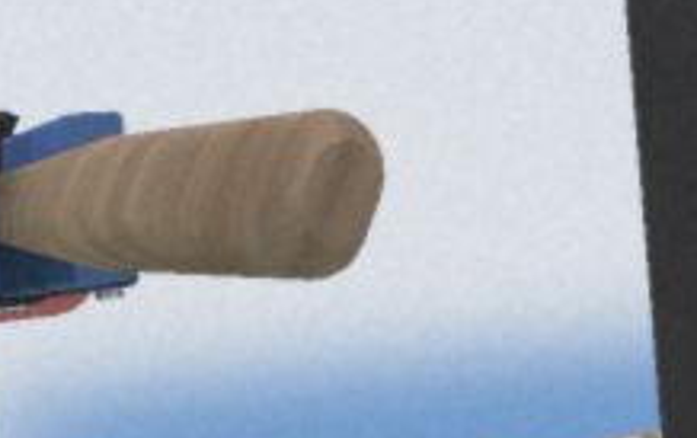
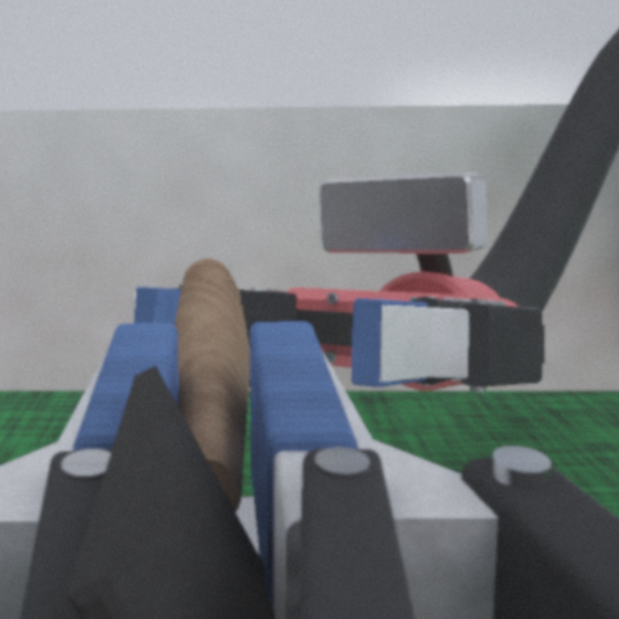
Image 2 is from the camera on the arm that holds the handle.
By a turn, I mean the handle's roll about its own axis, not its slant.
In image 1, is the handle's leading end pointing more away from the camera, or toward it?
Toward
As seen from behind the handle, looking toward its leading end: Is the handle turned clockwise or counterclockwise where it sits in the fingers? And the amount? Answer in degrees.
Counterclockwise, 27°
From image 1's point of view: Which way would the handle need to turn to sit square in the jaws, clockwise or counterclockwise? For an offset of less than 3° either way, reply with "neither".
Counterclockwise
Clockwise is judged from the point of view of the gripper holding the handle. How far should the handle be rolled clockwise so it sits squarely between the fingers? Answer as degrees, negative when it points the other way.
27
